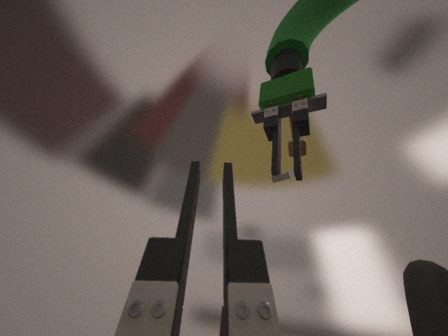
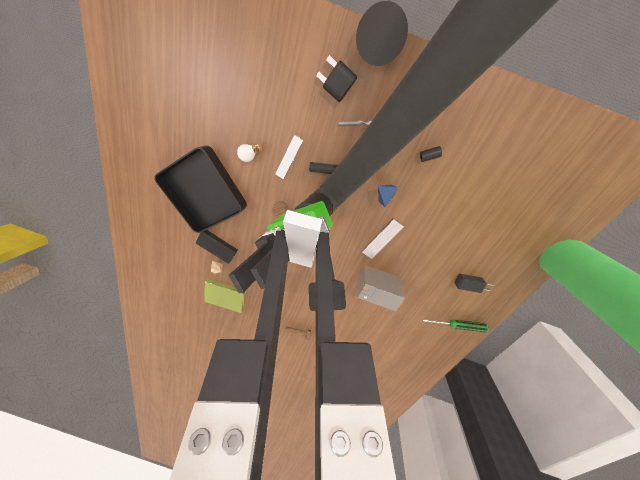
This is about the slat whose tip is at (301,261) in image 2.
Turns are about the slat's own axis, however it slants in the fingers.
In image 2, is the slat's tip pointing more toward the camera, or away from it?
Away
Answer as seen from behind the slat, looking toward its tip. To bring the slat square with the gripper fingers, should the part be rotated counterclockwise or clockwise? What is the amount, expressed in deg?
Counterclockwise, 13.3°
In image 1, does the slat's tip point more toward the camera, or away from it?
Toward
